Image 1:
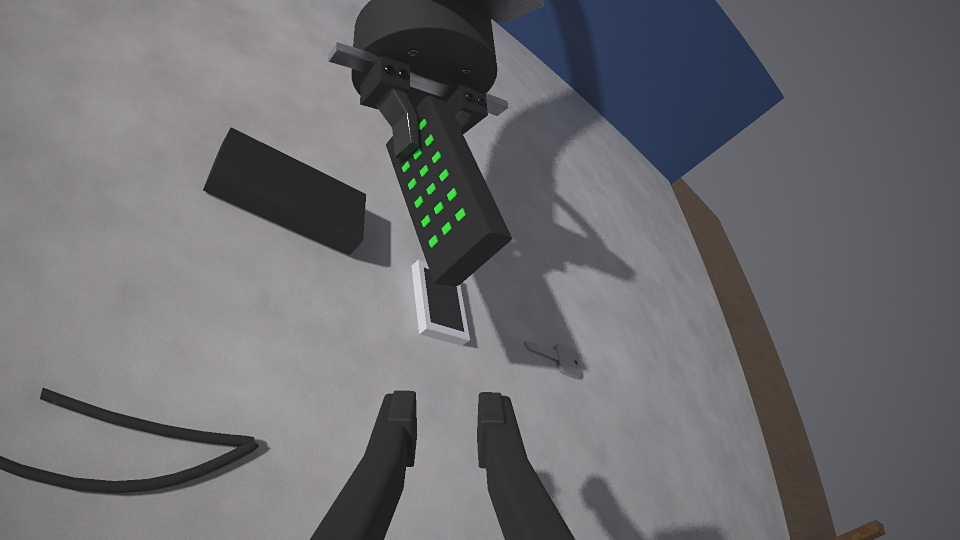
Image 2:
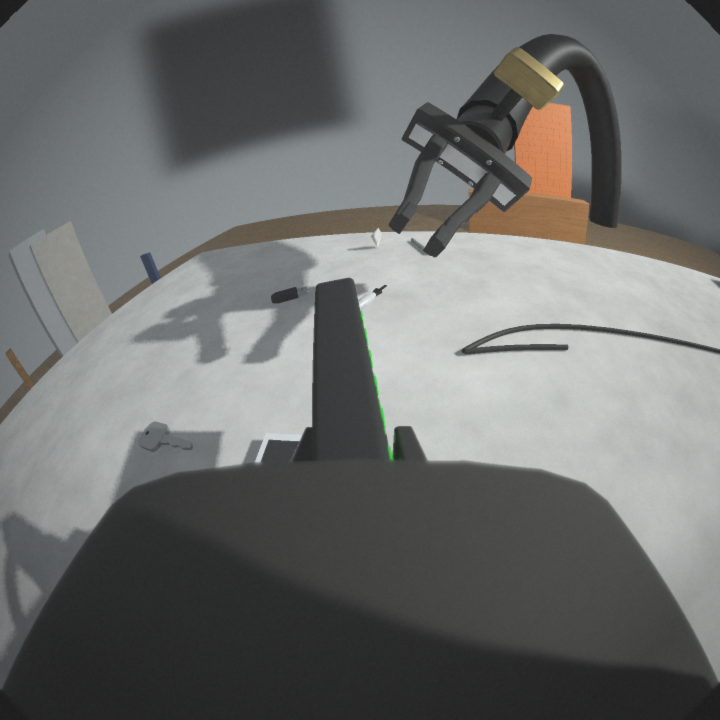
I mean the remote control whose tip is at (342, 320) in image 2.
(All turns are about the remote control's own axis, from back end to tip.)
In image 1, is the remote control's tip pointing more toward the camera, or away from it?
Toward

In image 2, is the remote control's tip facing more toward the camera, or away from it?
Away

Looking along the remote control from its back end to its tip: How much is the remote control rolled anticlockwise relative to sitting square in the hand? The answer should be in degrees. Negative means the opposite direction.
8.2
